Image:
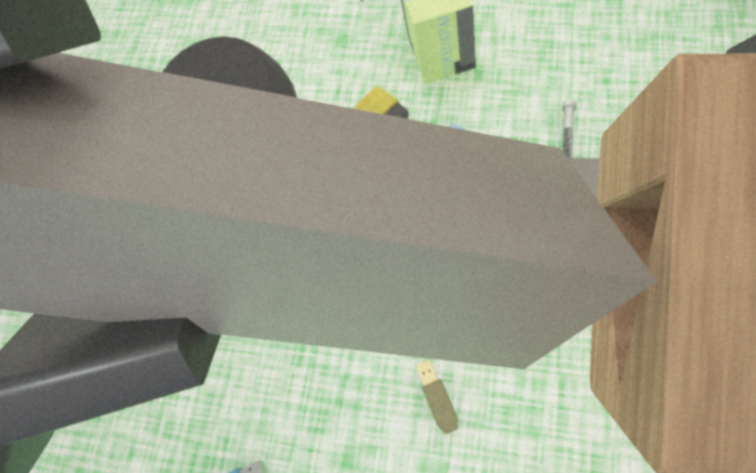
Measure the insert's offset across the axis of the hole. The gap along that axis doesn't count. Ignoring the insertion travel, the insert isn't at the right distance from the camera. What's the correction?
Move it farther from the camera.
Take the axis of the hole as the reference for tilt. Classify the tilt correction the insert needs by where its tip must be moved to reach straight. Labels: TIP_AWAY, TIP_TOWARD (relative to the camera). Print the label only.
TIP_TOWARD
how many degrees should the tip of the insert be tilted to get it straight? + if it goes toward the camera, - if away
+17°
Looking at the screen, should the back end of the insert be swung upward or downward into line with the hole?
downward
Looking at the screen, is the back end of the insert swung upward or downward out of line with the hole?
upward
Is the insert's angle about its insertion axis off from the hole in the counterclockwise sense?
No.
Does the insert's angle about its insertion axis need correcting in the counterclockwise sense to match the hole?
Yes.
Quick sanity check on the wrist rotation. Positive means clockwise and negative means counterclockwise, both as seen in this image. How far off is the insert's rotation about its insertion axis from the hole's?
32°
